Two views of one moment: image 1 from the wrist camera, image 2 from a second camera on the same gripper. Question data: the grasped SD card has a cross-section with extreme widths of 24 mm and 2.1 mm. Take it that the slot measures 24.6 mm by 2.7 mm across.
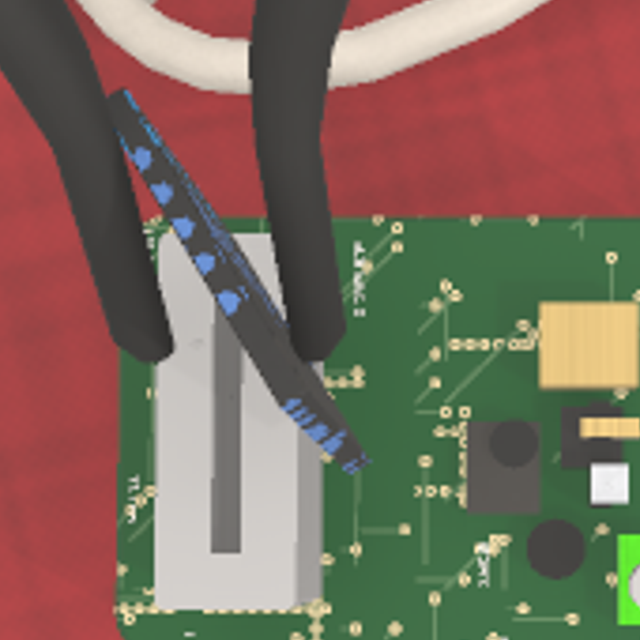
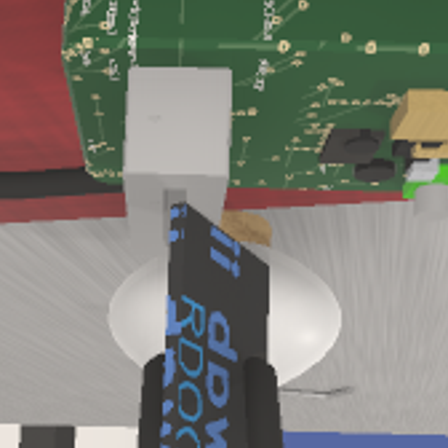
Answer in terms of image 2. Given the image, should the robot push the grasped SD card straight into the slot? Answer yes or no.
No. Tilt the grasped SD card's rear end 5.3° away from the viewer, pivoting on its leading end. Roll it 31.8° clockwise, as seen from its rear end. Shift the grasped SD card 7 mm to the left and 5 mm away from the viewer. Then guide it straight in.
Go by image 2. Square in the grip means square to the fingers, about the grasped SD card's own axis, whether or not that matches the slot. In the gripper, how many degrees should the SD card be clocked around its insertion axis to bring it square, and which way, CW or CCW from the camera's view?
31.8° CW
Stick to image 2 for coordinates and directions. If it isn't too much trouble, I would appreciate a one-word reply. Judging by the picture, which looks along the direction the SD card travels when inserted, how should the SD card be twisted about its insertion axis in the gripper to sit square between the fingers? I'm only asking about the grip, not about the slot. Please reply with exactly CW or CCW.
CW
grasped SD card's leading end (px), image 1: (293, 356)
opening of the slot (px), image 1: (226, 419)
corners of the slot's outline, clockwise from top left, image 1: (214, 287), (242, 287), (240, 553), (210, 553)
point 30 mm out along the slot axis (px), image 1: (119, 382)
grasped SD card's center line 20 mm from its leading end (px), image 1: (242, 294)
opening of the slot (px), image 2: (173, 220)
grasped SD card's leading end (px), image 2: (223, 236)
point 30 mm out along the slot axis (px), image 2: (164, 433)
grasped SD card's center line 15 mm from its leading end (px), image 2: (221, 344)
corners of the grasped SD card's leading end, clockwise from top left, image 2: (170, 204), (185, 200), (269, 264), (256, 267)
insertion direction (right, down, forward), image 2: [0.05, -0.99, 0.14]
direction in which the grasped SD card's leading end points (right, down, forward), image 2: [0.05, -0.97, 0.23]
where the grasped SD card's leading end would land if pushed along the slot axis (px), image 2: (224, 209)
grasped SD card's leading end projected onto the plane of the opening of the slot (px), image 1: (300, 361)
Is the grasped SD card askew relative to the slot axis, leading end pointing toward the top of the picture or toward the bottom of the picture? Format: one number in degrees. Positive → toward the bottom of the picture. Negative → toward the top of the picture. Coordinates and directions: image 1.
5.3
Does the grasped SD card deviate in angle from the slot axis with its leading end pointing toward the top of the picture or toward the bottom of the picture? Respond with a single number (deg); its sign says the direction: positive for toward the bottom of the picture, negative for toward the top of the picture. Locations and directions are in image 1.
5.3
